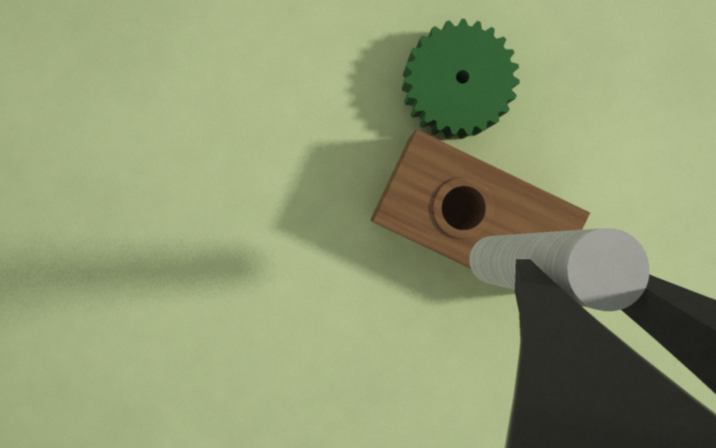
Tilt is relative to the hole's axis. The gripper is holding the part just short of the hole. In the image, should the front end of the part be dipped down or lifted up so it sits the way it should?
up

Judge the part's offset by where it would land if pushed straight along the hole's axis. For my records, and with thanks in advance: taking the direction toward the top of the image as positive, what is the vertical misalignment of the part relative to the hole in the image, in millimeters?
-17.7 mm

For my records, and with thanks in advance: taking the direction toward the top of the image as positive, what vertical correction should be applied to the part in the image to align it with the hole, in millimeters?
+17.7 mm

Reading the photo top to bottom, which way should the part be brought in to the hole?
Toward the top

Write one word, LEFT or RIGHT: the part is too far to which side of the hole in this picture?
RIGHT

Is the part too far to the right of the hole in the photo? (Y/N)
Y
